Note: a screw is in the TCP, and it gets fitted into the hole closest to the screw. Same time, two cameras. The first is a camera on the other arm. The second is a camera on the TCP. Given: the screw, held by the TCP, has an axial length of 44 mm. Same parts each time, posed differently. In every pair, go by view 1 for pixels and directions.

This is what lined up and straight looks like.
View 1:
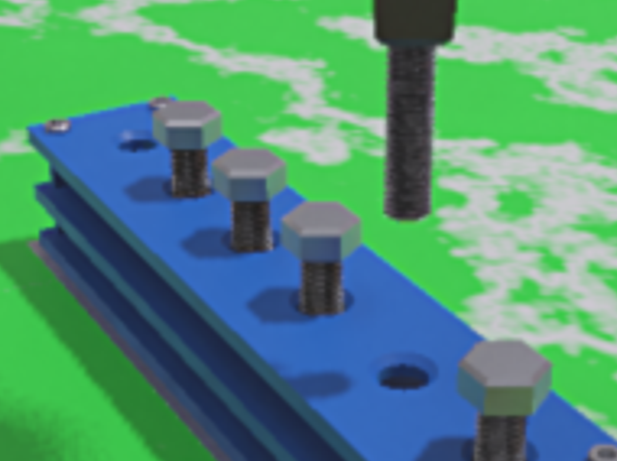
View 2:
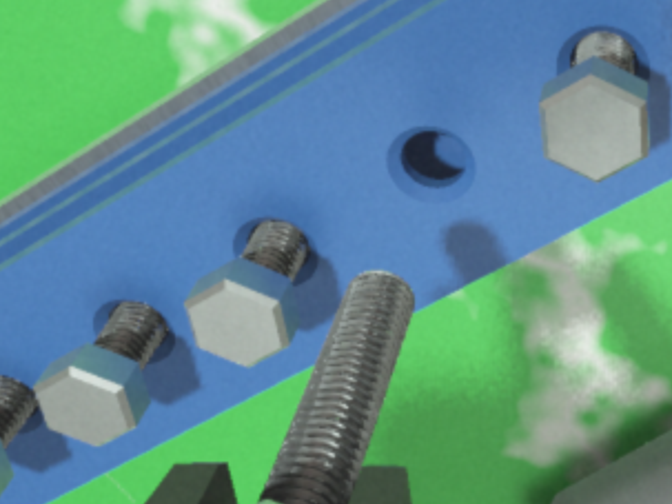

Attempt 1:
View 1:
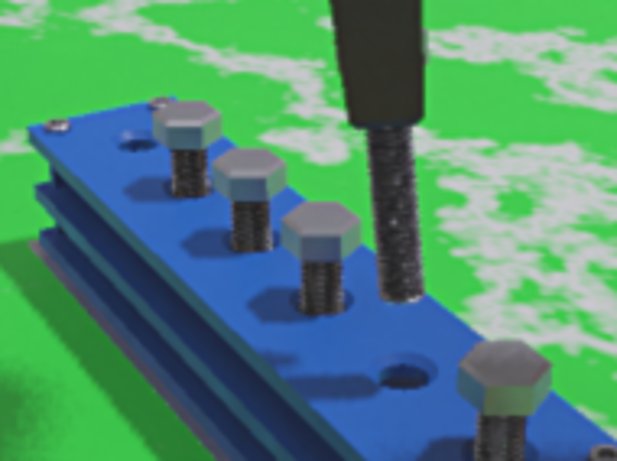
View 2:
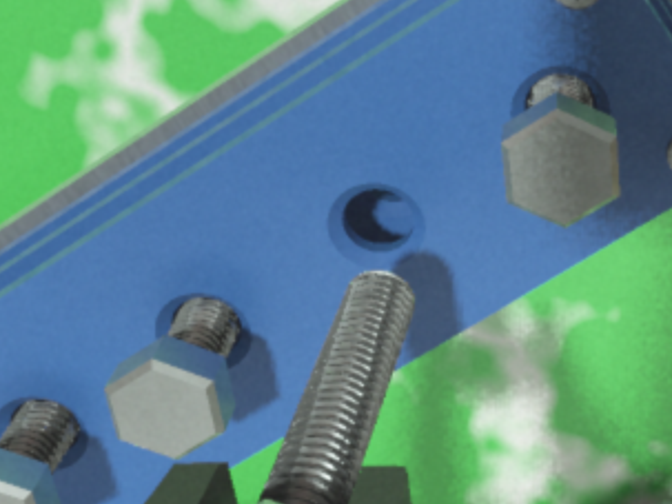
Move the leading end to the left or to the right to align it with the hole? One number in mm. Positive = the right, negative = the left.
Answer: 0.5
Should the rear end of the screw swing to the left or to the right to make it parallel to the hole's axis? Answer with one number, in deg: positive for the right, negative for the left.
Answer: 6
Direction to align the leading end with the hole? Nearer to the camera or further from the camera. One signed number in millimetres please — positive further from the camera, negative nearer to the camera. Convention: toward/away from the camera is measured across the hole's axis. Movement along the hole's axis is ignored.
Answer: 2.8
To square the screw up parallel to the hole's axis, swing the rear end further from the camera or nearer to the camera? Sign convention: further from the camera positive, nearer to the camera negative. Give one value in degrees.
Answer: -6
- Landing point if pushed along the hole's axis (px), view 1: [400, 379]
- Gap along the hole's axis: 16.3 mm

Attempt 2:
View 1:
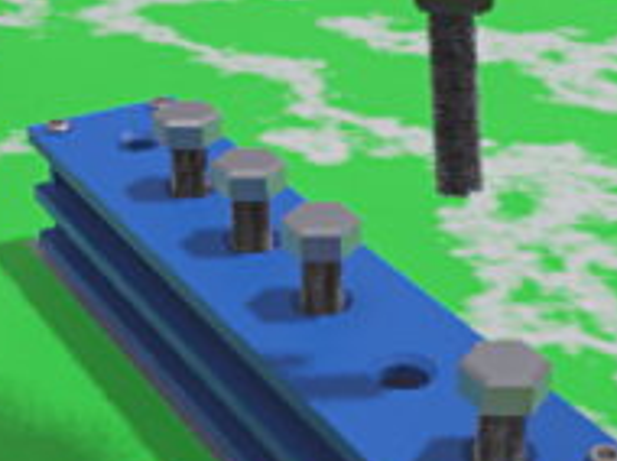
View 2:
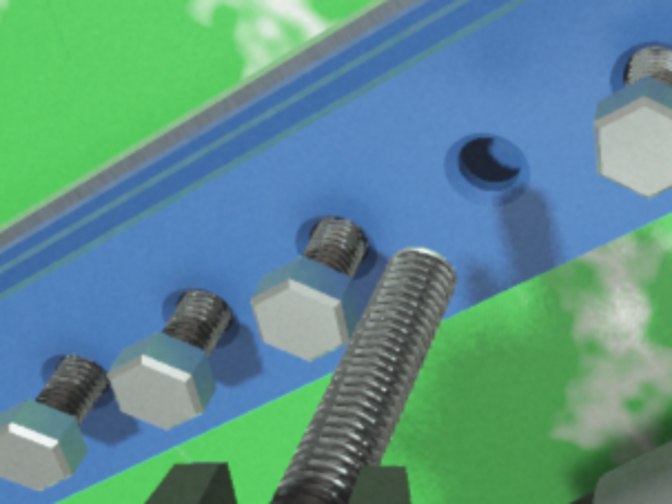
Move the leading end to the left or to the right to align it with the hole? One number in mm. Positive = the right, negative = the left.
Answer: -8.2
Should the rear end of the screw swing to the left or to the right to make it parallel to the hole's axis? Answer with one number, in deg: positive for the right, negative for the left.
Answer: 5
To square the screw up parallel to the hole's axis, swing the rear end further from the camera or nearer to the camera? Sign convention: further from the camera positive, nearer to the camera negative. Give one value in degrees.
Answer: -5
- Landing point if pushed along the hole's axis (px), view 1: [451, 371]
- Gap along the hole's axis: 34.0 mm

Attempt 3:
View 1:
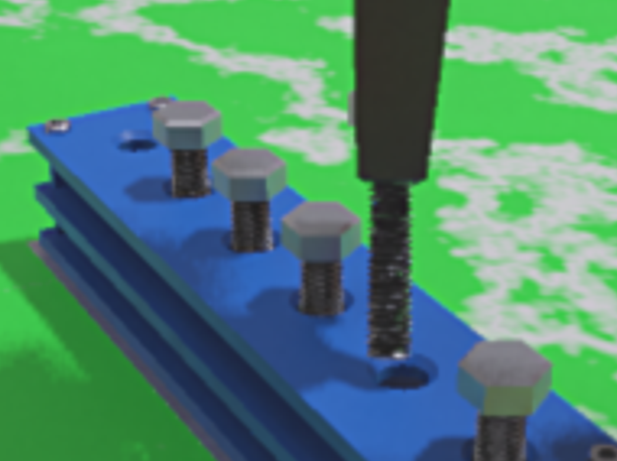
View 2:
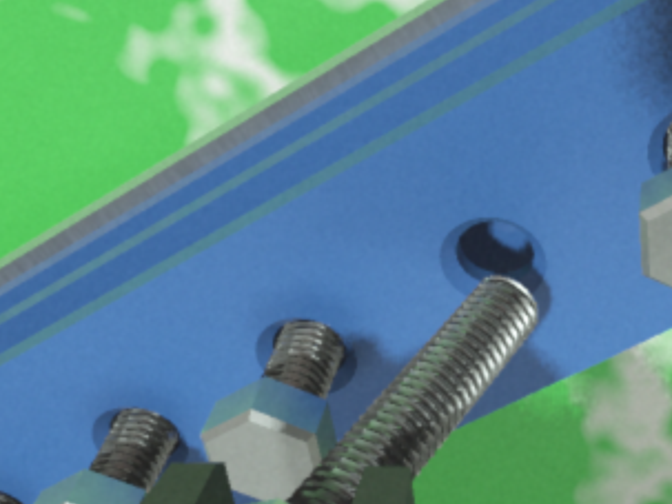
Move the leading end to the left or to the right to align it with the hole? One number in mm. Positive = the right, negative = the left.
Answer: 2.5
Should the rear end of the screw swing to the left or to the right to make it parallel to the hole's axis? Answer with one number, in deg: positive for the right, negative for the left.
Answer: 1
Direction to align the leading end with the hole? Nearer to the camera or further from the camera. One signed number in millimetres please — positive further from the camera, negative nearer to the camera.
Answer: 2.3
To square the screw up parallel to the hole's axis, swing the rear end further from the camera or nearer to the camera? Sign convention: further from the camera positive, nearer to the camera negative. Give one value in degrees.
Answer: -21
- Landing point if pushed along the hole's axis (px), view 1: [388, 377]
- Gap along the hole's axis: 4.3 mm

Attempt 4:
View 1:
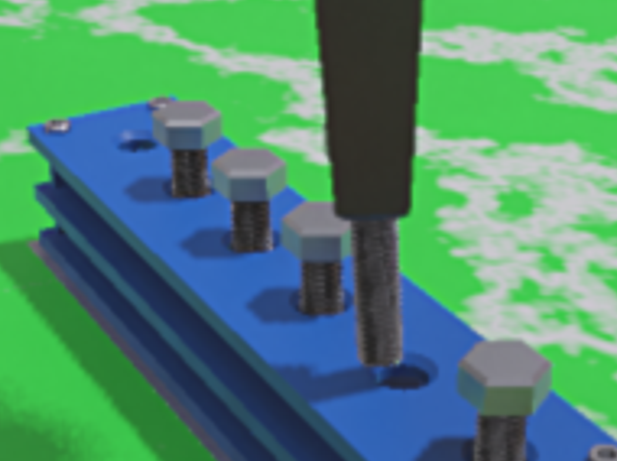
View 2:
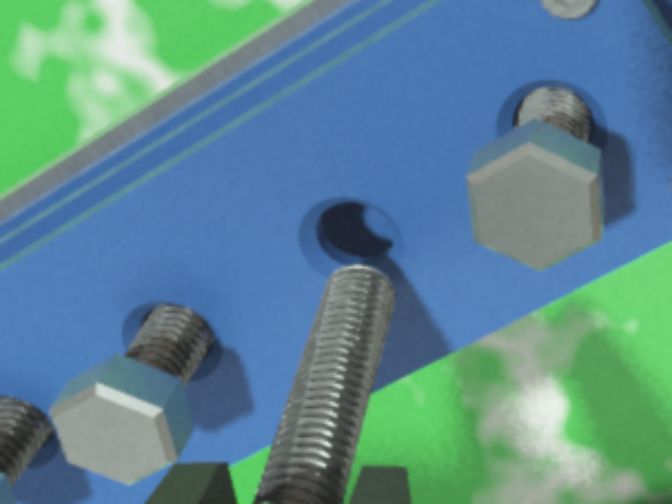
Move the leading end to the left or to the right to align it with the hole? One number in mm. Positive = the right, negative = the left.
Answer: 3.9
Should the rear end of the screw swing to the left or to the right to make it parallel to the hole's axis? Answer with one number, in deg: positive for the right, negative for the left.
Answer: 3
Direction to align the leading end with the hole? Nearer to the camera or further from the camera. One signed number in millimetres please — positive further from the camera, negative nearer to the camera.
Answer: 1.7
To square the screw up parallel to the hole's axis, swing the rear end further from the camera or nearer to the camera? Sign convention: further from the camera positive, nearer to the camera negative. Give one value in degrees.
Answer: 3
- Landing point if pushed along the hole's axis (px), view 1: [379, 375]
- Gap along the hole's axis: 3.8 mm

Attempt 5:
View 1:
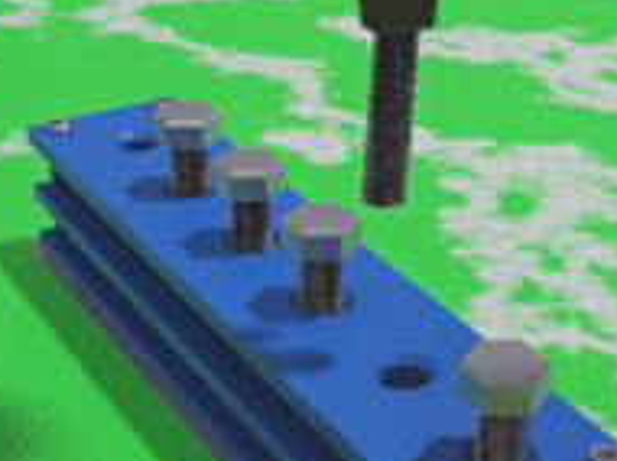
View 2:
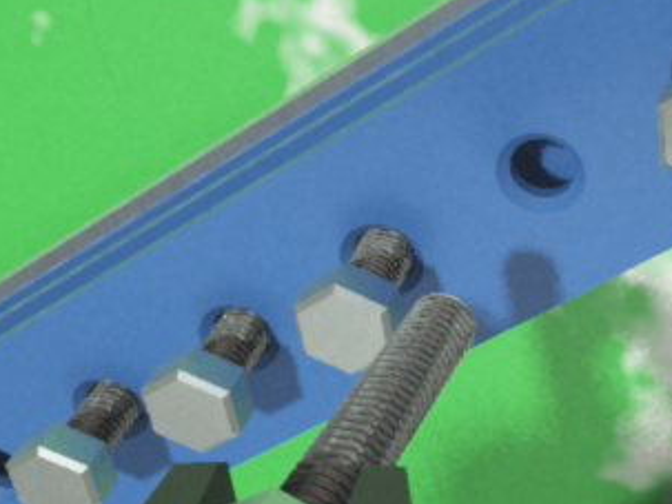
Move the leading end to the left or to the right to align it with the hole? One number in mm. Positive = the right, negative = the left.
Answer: 3.9
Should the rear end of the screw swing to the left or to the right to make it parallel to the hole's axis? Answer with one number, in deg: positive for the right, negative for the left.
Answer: -3
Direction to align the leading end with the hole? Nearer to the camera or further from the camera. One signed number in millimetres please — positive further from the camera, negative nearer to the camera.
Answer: -6.2
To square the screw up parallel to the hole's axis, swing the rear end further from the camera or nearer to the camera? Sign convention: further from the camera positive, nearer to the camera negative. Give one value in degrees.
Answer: -7
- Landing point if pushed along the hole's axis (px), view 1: [380, 350]
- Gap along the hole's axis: 28.6 mm
